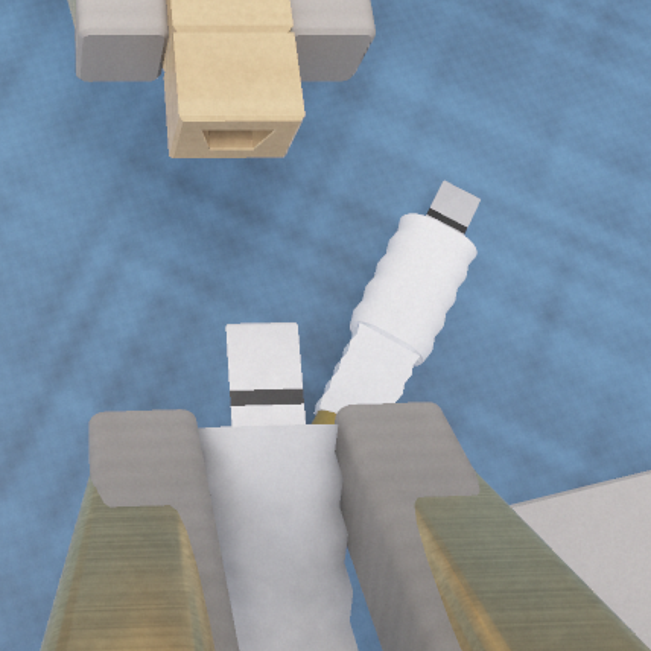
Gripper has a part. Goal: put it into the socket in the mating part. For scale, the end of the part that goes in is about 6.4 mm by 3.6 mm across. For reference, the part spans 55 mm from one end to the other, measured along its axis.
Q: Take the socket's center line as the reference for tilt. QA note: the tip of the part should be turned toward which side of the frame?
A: Left

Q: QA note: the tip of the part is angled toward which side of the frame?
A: Right

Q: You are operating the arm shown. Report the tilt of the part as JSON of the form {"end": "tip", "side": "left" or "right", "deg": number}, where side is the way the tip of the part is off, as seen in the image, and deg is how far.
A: {"end": "tip", "side": "right", "deg": 1.7}

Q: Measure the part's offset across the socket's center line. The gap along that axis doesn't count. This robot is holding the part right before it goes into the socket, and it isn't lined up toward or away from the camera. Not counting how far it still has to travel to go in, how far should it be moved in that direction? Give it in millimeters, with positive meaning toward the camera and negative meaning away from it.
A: -2 mm

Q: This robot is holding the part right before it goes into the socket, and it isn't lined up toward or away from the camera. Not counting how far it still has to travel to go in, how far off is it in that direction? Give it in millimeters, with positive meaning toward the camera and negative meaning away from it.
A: +2 mm

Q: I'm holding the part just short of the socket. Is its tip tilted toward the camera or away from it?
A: Toward the camera.

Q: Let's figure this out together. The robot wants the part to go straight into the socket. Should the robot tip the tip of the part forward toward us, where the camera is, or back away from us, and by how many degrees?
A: Back away from us, 9.1 degrees.
